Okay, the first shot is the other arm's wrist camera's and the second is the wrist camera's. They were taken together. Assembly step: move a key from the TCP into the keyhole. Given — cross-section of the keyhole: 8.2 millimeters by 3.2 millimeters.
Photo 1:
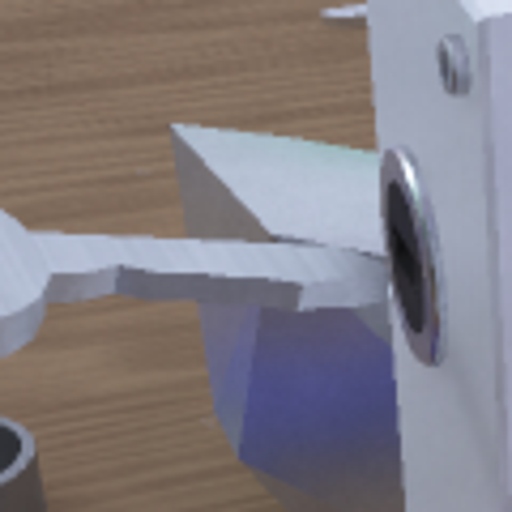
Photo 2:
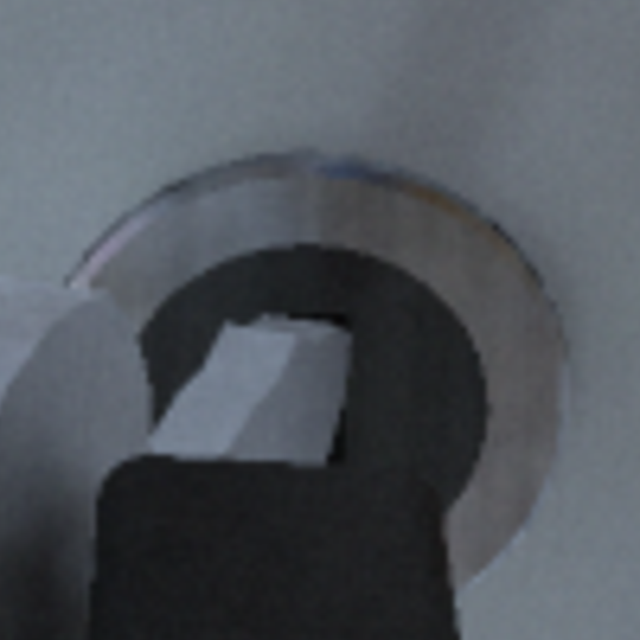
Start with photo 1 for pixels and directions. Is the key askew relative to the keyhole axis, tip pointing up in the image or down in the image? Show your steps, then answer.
Tip at (383,281)
30 mm back along its center line: (37,268)
If it were straight, that would be at (27,336)
The difference has a component of 64.6 px up in the image
At about 12.55 px/mm, that's 64.6 / 12.55 = 5.1 mm
Its back end leans asin(5.1 / 30) = 10° that way, so its tip points down in the image
Answer: down
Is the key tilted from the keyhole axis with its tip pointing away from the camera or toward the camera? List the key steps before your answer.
If it were straight, the key would be seen about 80° from end-on
It's seen about 64° from end-on
Its back end leans 80 - 64 = 16° toward the camera, so its tip points away from the camera
Answer: away
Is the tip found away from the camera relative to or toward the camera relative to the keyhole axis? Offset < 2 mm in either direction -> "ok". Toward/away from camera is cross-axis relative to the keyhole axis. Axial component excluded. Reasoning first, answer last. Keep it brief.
Photo 1: tip at (383,281), keyhole at (405,257)
Photo 2: tip at (312,359), keyhole at (301,414)
Let g be the gap along the axis, d the offset away from photo 1's camera, and s the offset downward in photo 1
s ≈ 1.8 mm
In photo 1 it looks 2.2 mm out along the axis: 0.98 g + 0.19 d = 2.2
In photo 2 it looks -1.9 mm out along the axis: 0.44 g + 0.84 d - 0.31 s = -1.9
Solving: g = 2.8 mm, d = -3.1 mm
Answer: toward
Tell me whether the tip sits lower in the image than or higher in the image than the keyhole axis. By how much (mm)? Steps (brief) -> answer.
Tip at (383,281), keyhole at (405,257)
Gap along the axis ≈ 2.8 mm
Pushed straight in, it lands at (415,276)
Its miss has a component of 20.4 px down in the image
Scale that way ≈ 11.62 px/mm
Offset = 20.4 / 11.62 = 1.8 mm
Answer: lower, 1.8 mm
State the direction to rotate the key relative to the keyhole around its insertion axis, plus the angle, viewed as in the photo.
counterclockwise, 4°
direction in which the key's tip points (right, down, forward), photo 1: [0.84, -0.03, 0.54]
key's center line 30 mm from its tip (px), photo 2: (86,616)
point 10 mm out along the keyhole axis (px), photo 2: (314,541)
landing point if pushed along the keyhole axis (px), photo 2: (309,325)
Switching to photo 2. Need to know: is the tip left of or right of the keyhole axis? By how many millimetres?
right, 0.6 mm
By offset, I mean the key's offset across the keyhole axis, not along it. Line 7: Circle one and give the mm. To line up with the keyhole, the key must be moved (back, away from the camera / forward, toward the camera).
Back, away from the camera, 3.5 mm
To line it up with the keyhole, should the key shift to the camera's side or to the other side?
the other side
